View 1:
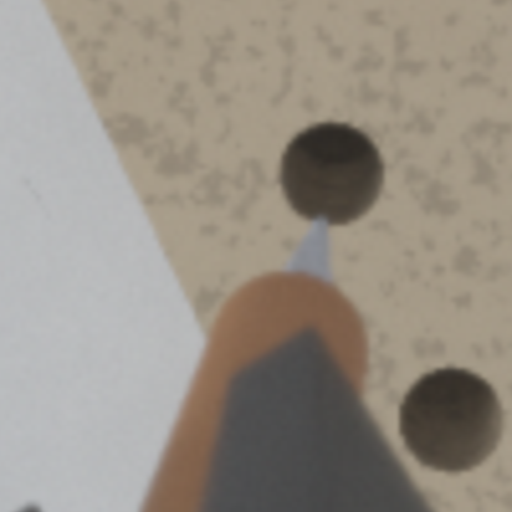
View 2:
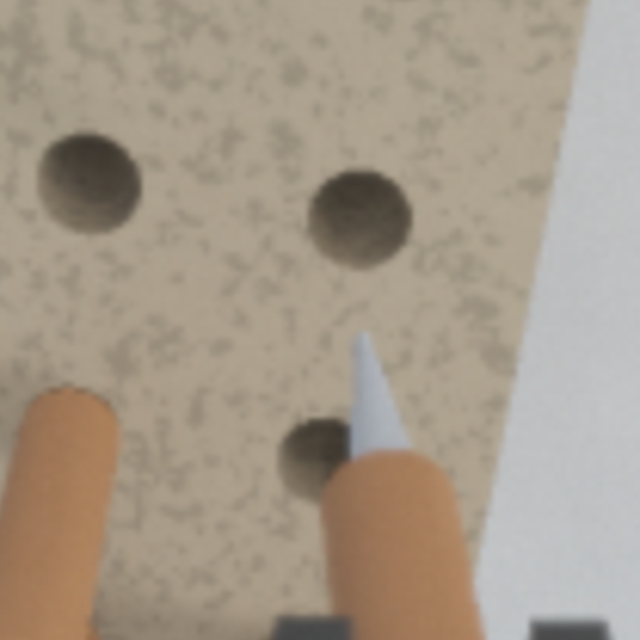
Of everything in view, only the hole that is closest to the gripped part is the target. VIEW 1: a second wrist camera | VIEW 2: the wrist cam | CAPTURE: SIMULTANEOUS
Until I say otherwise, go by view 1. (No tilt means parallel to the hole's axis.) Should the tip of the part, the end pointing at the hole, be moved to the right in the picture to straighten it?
No
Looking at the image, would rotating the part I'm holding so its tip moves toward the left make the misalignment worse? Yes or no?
No
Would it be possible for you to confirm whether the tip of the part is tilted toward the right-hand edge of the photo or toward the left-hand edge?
It is tilted toward the right-hand edge.
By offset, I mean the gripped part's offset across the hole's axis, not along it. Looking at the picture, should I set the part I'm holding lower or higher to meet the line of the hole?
lower
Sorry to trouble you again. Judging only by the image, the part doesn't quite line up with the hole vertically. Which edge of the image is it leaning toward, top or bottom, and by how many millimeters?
Top, 1 mm
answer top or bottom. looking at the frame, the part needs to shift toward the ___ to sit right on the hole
bottom
